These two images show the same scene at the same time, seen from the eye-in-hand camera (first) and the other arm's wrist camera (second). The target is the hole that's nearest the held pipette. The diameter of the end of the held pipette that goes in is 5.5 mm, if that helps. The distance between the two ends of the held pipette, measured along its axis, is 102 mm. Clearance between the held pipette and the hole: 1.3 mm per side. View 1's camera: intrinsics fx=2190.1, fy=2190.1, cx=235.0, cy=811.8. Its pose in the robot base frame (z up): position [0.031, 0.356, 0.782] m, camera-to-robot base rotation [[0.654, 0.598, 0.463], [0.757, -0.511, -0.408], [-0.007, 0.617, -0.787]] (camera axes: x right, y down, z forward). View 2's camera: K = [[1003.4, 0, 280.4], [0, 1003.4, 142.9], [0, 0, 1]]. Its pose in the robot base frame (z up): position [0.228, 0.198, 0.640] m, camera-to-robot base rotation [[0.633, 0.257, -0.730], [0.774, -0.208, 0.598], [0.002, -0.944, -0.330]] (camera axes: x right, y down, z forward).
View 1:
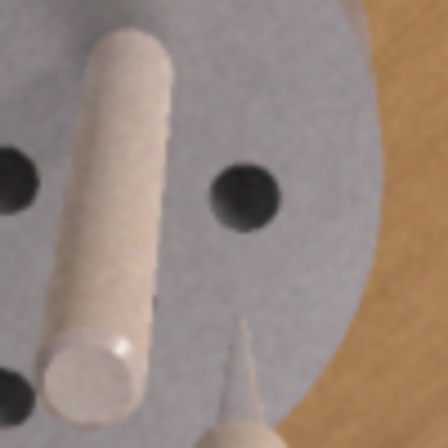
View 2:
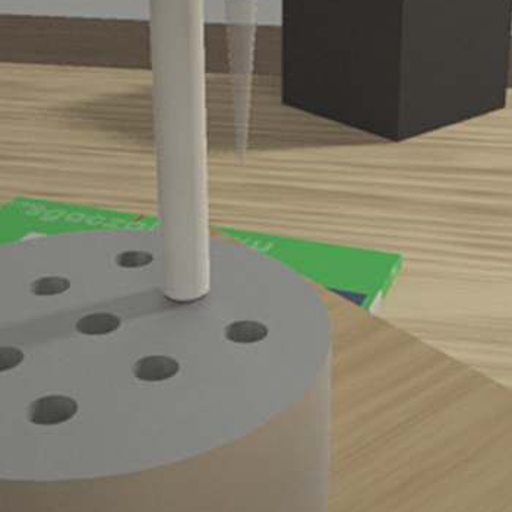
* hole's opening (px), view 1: (244, 198)
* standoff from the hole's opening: 31.8 mm
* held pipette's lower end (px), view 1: (239, 319)
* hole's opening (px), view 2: (245, 331)
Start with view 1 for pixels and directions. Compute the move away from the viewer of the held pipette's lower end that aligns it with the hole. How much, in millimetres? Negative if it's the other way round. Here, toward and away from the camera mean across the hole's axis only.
0.6
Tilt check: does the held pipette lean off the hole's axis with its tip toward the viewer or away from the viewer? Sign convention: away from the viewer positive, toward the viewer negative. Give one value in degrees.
0.6
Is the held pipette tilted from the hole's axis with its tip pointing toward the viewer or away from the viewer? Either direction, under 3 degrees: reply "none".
none
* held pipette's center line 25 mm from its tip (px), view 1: (239, 439)
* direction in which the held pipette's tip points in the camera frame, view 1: [0.00, -0.61, 0.79]
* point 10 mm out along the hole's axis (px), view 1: (244, 235)
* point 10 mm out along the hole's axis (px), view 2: (245, 280)
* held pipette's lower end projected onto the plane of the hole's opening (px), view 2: (243, 329)
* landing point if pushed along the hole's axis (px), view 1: (241, 193)
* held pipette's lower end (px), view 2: (241, 162)
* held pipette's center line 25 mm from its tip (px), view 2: (240, 14)
